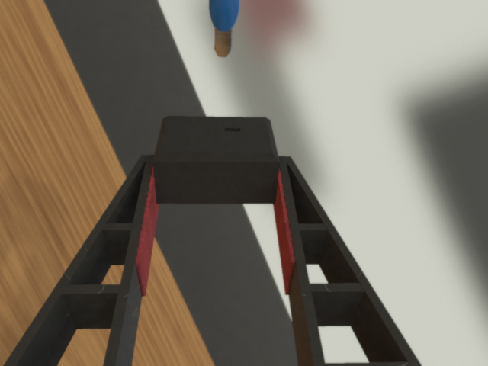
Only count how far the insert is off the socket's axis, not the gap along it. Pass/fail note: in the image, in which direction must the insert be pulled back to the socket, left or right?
Right
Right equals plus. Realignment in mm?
3.0 mm
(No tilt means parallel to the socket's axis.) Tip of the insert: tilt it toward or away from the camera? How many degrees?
Toward, 7.2°
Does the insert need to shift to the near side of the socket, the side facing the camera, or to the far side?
far
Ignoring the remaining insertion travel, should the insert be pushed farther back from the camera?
Yes.
